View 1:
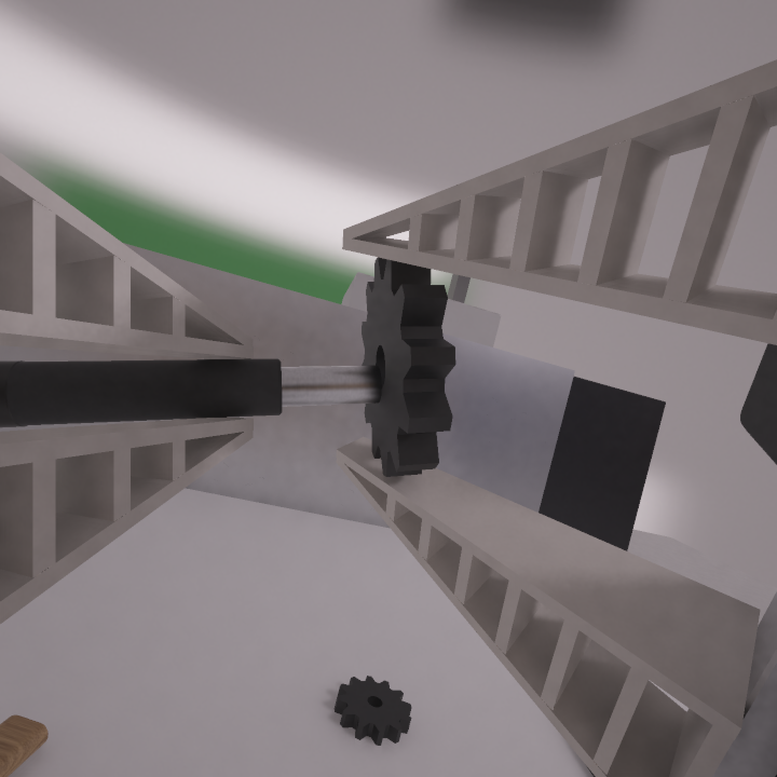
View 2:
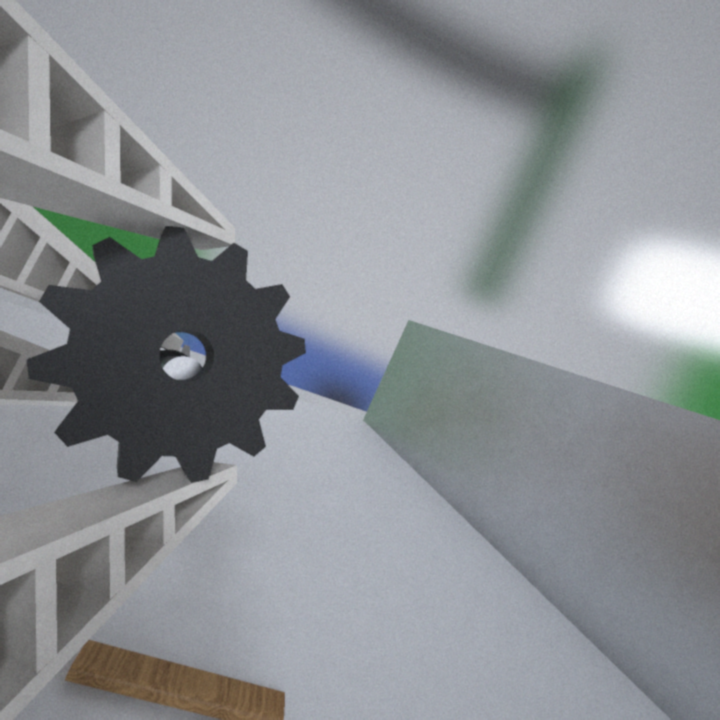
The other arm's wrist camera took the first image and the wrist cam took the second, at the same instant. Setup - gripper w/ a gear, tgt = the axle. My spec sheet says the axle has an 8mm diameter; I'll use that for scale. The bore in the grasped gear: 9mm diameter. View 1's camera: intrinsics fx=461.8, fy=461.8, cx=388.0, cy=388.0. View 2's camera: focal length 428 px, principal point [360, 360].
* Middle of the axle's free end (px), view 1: [377, 384]
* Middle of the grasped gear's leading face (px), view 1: [380, 366]
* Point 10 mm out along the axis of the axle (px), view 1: [422, 383]
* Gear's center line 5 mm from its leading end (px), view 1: [403, 366]
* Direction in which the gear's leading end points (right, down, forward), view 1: [-0.97, 0.03, -0.23]
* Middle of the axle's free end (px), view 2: [183, 377]
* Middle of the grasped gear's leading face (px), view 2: [181, 356]
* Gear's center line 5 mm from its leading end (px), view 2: [185, 355]
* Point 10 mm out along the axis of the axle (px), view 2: [192, 379]
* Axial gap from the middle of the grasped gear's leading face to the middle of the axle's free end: 0.3 mm
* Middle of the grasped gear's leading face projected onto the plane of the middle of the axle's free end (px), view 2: [180, 356]
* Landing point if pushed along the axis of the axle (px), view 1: [379, 366]
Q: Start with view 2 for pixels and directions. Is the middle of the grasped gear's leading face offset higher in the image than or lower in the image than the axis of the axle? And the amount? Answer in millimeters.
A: Higher, 4.1 mm
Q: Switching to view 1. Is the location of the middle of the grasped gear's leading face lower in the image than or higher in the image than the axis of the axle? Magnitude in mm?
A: Higher, 3.6 mm
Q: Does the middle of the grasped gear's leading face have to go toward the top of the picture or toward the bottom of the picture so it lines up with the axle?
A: Down
